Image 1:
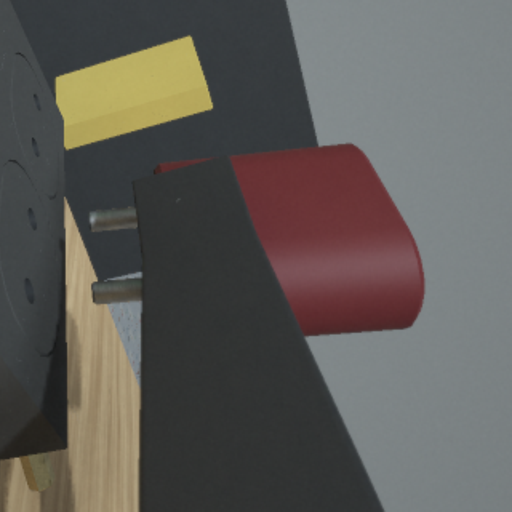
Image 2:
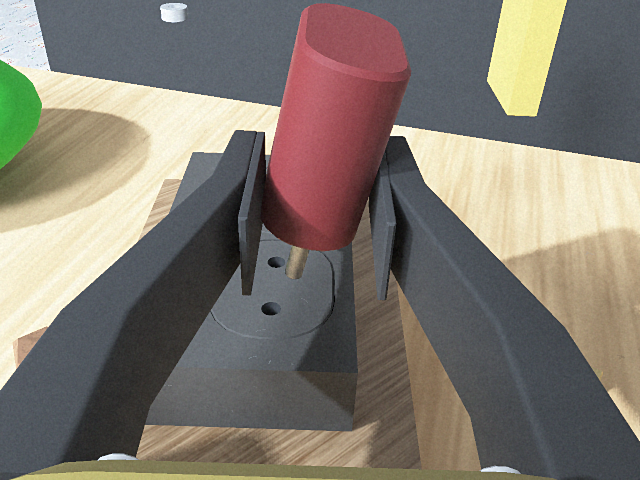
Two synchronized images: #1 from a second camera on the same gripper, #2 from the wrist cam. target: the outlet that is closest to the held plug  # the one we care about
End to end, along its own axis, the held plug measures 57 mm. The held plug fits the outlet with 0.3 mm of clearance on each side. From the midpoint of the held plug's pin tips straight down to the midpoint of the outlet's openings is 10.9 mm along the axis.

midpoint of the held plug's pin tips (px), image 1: (90, 255)
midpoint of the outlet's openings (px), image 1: (31, 253)
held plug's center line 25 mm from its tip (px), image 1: (214, 244)
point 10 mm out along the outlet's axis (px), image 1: (77, 241)
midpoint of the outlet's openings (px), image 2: (273, 284)
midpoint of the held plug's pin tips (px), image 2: (294, 251)
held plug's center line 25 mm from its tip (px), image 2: (318, 168)
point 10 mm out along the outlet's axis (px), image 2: (273, 254)
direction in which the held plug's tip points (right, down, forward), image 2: [-0.24, 0.78, 0.58]
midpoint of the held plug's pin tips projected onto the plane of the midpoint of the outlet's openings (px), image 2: (294, 283)
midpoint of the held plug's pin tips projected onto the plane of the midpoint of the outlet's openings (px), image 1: (40, 267)

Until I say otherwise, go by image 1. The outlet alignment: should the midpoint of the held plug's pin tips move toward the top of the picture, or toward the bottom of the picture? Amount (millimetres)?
up, 3 mm

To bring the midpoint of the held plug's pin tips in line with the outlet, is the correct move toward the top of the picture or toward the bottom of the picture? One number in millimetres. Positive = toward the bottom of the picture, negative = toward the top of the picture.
-3

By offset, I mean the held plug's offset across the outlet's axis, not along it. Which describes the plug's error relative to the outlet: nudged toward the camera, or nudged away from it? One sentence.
It's nudged away from the camera.

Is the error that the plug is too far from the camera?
Yes

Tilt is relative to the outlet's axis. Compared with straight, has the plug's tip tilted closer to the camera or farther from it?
Closer to the camera.
